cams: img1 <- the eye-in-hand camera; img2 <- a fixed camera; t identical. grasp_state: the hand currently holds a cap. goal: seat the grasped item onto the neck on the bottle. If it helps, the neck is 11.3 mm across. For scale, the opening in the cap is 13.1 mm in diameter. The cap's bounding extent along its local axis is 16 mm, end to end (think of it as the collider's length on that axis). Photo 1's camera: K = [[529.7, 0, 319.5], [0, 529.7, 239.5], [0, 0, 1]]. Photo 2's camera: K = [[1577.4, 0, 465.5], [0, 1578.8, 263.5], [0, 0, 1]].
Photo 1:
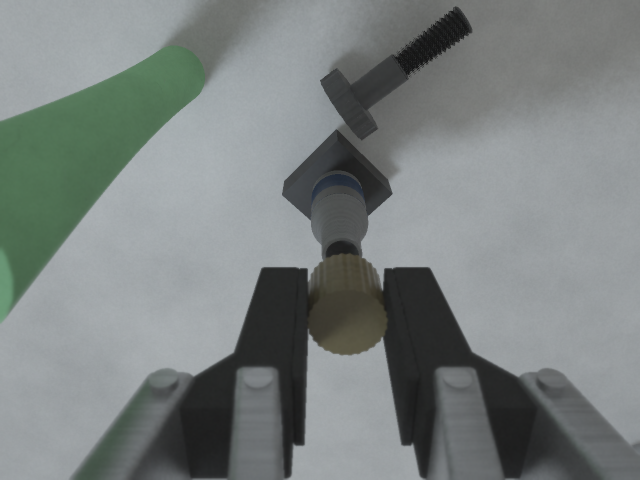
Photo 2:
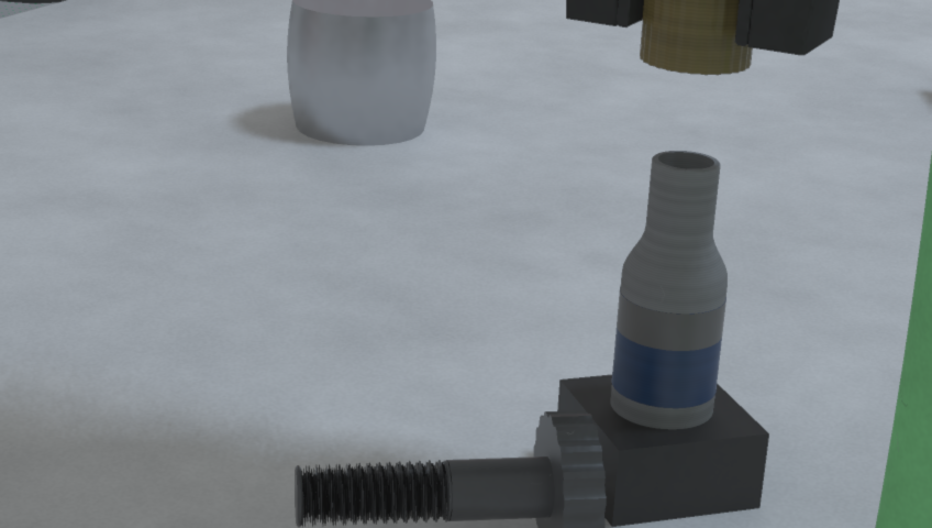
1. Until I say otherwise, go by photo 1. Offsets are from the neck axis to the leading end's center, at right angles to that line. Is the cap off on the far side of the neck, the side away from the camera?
No
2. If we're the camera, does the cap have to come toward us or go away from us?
away from us
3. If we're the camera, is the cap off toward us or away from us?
toward us
